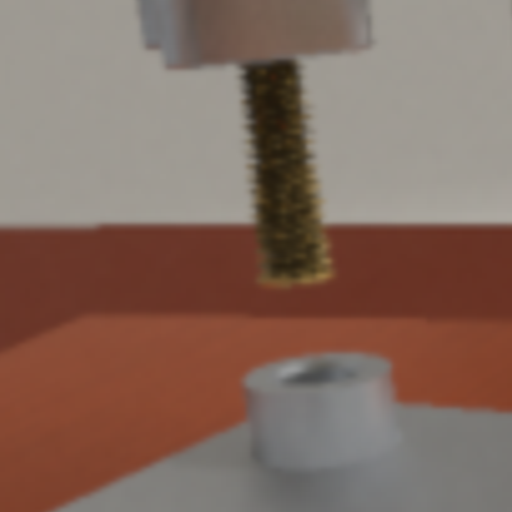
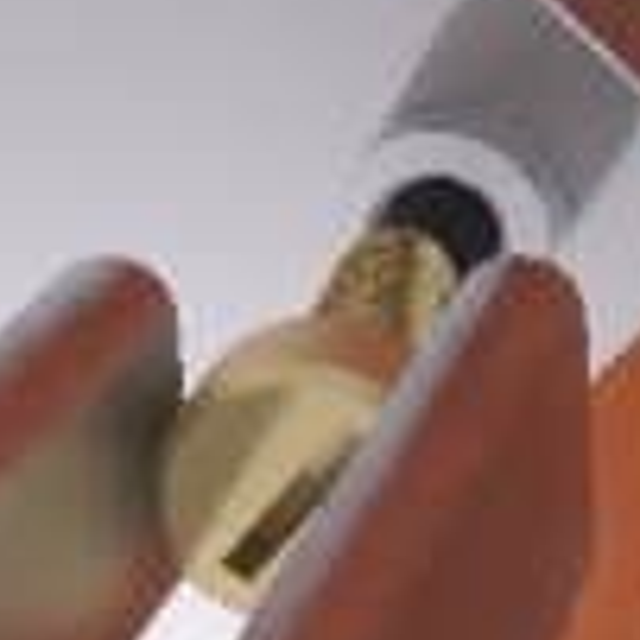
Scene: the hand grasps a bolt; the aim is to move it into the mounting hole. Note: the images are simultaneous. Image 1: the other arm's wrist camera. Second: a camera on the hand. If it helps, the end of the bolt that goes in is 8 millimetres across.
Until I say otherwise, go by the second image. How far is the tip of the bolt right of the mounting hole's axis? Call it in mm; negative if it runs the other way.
0

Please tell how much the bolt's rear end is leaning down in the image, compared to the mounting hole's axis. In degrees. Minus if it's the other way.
0.3

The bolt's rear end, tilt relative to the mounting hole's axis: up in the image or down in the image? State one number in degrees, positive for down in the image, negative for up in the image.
0.3

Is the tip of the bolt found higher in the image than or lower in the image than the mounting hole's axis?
Higher

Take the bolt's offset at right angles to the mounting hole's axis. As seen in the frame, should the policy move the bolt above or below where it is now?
Below
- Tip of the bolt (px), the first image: x=296, y=280
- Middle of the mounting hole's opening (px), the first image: x=316, y=372
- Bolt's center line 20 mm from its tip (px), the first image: x=272, y=89
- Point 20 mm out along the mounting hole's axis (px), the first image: x=295, y=188
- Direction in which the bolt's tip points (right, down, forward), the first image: [0.10, 0.98, 0.18]
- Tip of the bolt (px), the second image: x=395, y=282
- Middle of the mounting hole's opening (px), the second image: x=436, y=240
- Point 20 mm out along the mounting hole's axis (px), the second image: x=355, y=356
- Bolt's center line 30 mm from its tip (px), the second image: x=299, y=497
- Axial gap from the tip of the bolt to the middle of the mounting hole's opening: 10 mm
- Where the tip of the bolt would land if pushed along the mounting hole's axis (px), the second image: x=435, y=226
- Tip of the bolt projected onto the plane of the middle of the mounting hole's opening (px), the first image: x=307, y=374
